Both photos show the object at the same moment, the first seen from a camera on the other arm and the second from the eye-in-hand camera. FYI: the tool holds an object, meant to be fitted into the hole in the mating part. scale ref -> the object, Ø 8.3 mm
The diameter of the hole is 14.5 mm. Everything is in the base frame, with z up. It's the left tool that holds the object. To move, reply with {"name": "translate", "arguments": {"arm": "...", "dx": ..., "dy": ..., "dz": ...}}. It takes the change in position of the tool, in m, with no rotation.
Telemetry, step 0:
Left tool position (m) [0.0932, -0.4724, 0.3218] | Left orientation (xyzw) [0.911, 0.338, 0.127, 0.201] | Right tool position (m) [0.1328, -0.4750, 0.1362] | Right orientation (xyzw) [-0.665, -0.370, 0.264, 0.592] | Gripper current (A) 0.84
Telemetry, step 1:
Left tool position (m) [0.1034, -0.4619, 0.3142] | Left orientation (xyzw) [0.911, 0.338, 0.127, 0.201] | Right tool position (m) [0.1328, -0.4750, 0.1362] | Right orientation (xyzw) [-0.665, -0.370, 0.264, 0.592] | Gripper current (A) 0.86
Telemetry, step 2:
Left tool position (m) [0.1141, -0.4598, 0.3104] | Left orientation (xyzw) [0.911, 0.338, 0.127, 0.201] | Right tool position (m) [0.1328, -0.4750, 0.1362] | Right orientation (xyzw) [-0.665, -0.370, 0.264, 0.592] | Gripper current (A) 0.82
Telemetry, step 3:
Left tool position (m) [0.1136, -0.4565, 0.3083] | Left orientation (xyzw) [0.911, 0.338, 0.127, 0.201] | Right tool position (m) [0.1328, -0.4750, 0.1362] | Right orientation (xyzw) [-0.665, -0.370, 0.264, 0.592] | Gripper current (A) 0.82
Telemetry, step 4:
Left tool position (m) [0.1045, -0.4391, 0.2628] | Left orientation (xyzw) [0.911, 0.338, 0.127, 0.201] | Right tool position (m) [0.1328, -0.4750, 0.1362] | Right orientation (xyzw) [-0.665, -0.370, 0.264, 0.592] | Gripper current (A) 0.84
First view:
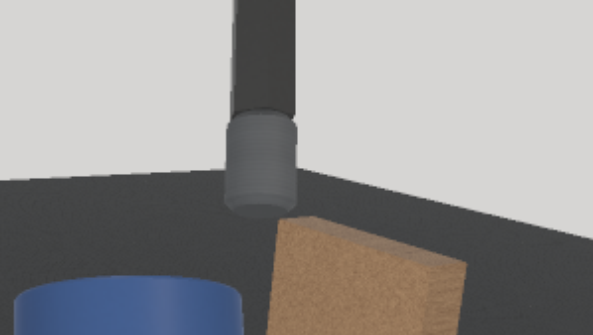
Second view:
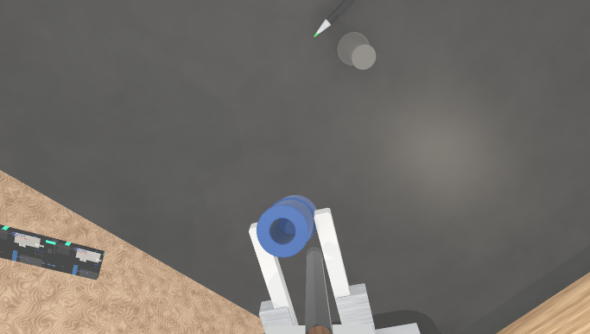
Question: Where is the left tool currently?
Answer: [0.1045, -0.4391, 0.2628]
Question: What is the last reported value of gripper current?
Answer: 0.84 A
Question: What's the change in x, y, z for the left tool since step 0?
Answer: [0.0113, 0.0333, -0.0590]
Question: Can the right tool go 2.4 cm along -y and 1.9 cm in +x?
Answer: {"name": "translate", "arguments": {"arm": "right", "dx": 0.0190, "dy": -0.0240, "dz": 0.0000}}
